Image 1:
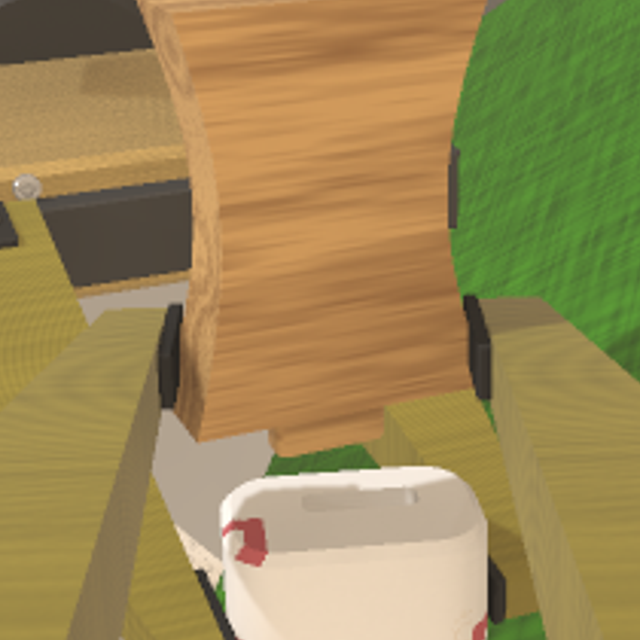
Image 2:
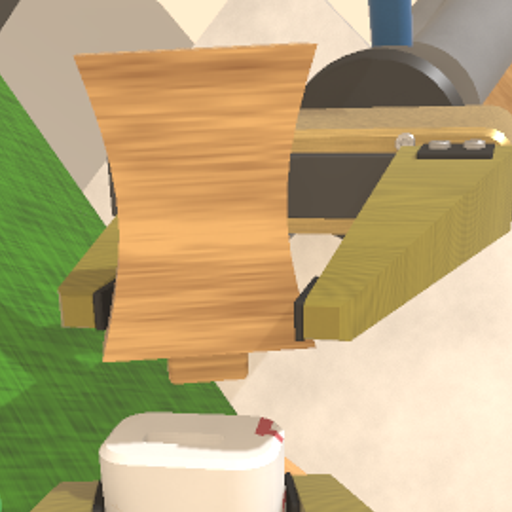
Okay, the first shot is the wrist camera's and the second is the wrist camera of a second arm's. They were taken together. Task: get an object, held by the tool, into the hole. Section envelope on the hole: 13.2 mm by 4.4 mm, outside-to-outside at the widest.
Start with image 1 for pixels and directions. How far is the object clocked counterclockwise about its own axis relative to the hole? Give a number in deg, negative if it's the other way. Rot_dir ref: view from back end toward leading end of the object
16
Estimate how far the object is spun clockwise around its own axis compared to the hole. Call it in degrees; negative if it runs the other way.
-16
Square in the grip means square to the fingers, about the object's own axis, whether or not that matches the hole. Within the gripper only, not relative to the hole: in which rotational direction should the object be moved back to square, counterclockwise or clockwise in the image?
Clockwise
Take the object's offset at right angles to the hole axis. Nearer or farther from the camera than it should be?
nearer
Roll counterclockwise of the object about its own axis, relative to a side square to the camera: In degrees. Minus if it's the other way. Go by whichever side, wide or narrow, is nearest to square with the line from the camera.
22
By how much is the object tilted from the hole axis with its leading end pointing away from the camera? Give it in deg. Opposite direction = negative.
0
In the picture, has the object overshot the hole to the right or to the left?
It has overshot to the left.
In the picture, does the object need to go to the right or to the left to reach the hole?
It needs to go to the right.
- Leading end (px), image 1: (327, 441)
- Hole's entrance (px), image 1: (359, 499)
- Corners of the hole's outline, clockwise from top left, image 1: (299, 494), (414, 485), (421, 503), (303, 512)
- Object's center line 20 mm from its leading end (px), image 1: (322, 266)
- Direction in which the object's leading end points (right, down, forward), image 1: [0.02, 0.94, 0.35]
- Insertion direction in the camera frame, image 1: [0.02, 0.94, 0.35]
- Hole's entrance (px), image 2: (183, 438)
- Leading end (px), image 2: (208, 377)
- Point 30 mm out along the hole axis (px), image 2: (172, 253)
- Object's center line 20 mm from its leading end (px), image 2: (202, 253)
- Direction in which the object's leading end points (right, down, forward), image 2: [0.04, 0.91, 0.42]
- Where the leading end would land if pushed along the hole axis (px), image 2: (211, 430)
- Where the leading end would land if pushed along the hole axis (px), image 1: (329, 516)
